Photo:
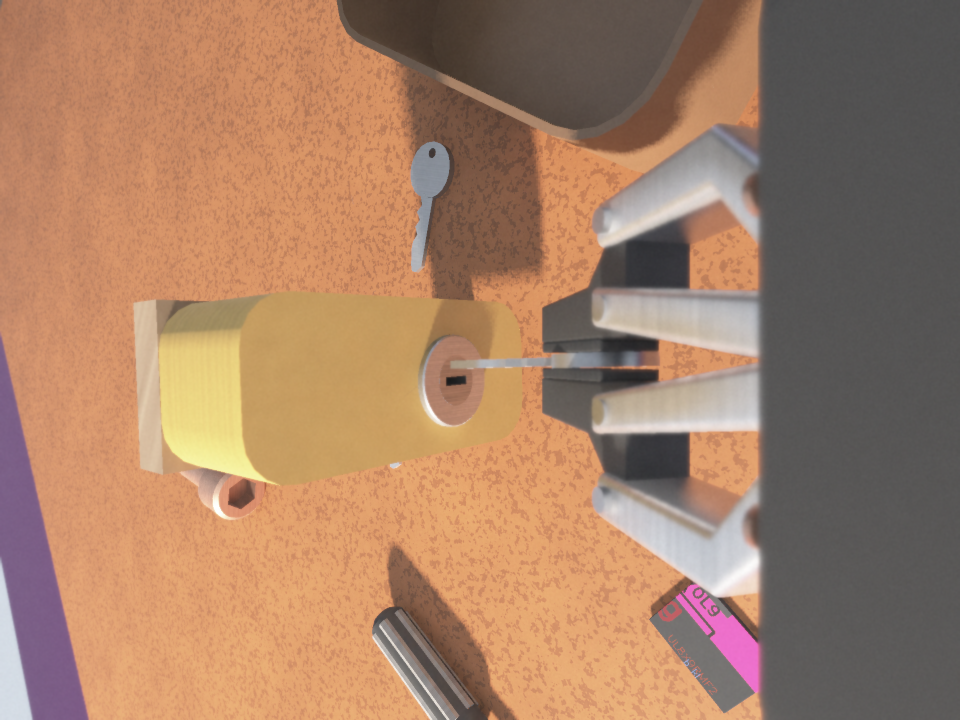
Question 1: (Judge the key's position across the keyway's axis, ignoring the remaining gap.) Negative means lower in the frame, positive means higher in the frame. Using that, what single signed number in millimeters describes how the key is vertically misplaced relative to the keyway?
+4.2 mm
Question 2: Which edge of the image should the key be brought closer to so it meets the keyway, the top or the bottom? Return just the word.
bottom
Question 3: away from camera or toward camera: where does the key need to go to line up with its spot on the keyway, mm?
away from camera, 12.1 mm
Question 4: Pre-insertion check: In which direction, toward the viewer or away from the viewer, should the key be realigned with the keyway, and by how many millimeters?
Away from the viewer, 12.1 mm
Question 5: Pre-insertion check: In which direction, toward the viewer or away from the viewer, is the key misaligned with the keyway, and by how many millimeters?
Toward the viewer, 12.1 mm
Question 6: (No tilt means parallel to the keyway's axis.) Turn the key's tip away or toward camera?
away
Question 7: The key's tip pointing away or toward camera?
toward
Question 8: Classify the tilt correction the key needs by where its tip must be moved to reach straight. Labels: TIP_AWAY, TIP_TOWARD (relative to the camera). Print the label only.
TIP_AWAY
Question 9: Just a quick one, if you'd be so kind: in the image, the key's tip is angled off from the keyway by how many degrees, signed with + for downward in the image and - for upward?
+2°
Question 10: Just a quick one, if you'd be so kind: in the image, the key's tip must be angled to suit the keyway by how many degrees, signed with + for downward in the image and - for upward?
-2°
